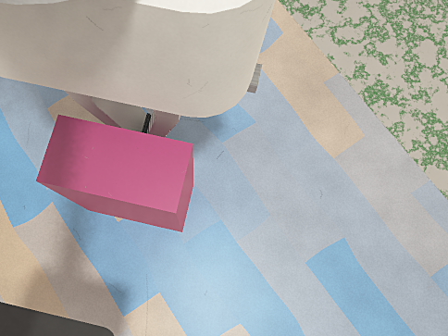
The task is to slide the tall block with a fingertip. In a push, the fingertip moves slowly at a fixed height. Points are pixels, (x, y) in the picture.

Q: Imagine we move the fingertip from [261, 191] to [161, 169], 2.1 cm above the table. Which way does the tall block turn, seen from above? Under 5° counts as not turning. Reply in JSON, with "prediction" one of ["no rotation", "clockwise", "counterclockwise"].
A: {"prediction": "counterclockwise"}

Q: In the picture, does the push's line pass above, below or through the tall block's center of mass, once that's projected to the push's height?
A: Above it
